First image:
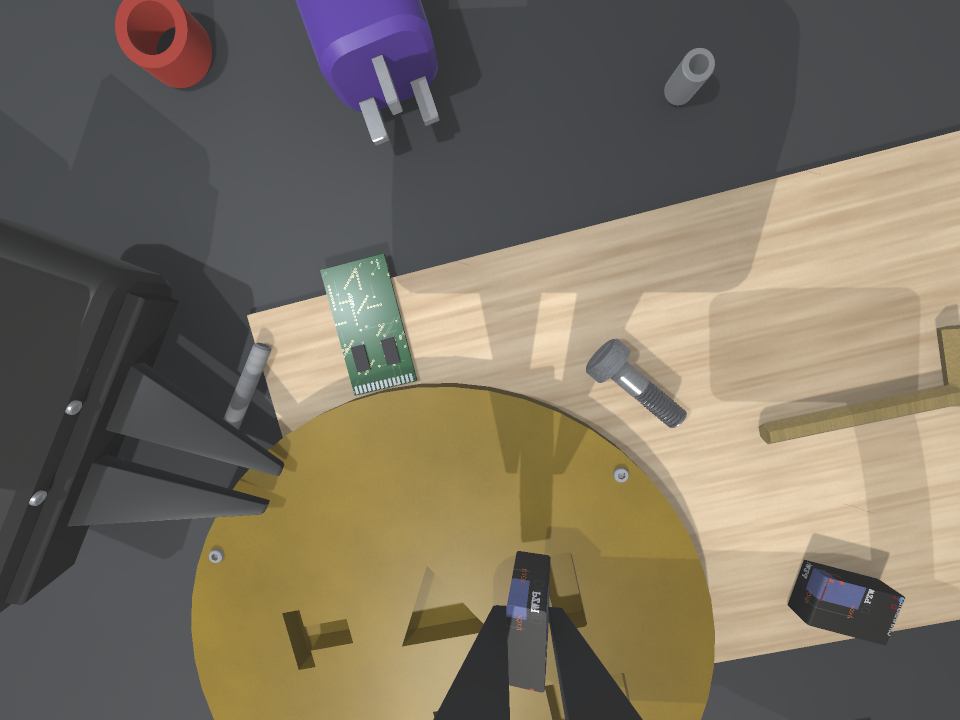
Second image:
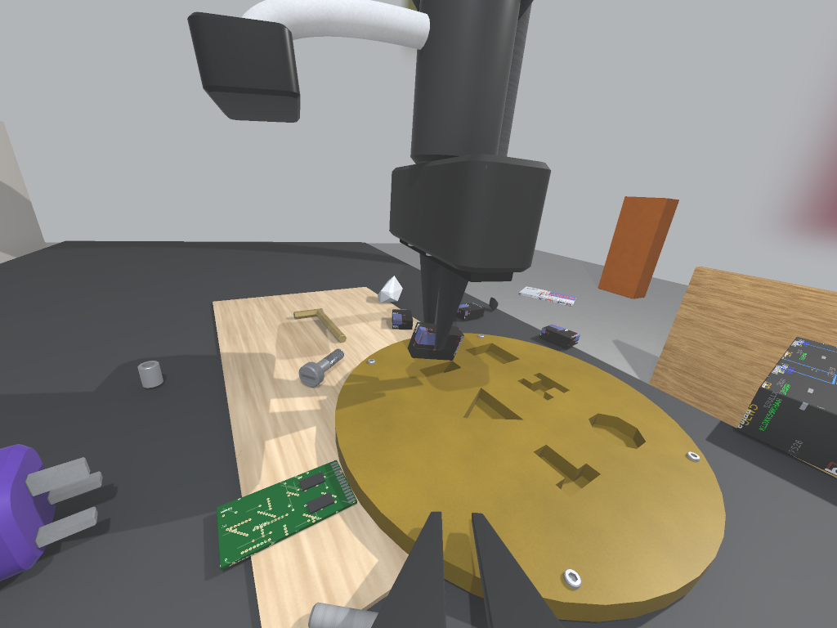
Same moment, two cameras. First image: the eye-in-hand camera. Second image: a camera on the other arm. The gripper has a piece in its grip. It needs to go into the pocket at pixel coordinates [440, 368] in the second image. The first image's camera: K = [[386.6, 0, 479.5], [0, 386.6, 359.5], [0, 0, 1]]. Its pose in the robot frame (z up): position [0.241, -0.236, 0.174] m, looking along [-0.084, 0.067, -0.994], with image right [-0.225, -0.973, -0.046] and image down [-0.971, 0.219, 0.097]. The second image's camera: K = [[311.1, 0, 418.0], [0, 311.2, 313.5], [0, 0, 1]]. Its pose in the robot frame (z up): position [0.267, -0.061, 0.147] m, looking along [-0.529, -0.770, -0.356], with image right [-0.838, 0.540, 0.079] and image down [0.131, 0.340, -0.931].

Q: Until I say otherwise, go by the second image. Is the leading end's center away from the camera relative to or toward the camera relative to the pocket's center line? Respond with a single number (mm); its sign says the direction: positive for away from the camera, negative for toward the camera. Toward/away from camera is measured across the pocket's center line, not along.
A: -22.8

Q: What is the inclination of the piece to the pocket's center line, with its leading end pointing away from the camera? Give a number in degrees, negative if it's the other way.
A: 5

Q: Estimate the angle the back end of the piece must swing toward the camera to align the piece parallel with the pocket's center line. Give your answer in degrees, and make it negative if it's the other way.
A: -5

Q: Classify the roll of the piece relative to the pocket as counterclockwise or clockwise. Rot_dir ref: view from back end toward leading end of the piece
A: clockwise

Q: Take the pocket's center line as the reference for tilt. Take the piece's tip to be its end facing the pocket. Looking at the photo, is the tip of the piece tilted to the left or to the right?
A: To the left.

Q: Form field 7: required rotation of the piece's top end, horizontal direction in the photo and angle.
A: Left, 14°
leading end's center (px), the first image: [532, 590]
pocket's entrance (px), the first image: [564, 592]
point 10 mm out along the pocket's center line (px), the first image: [568, 608]
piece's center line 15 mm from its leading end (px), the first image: [528, 627]
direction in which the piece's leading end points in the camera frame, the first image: [0.22, -0.28, 0.93]
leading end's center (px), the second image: [430, 354]
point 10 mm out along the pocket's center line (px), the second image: [441, 358]
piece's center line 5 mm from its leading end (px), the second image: [432, 348]
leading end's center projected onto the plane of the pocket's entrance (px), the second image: [427, 382]
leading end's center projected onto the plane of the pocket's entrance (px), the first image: [527, 551]
